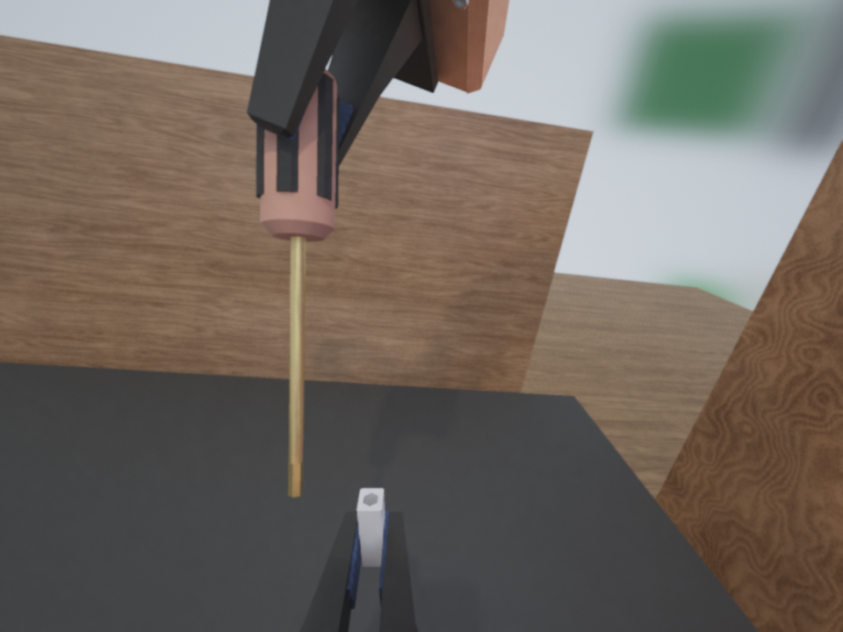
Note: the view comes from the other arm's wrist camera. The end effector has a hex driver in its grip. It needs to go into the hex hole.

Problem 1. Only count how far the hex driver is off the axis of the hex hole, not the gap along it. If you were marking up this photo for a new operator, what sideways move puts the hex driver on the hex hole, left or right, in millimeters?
Right, 20.7 mm
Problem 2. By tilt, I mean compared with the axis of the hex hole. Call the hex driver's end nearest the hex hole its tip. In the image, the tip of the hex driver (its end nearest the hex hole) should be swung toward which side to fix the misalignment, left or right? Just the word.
right
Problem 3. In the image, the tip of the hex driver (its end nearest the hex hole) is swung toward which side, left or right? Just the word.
left
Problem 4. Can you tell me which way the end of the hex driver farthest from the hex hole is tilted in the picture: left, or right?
Right
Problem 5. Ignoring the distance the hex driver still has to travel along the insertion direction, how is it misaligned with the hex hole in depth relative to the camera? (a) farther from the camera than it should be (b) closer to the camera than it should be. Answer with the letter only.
a
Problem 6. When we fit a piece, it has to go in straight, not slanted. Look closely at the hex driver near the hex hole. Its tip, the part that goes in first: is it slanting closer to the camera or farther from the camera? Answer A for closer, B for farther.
A
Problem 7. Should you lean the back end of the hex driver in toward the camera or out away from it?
toward
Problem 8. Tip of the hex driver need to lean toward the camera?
No
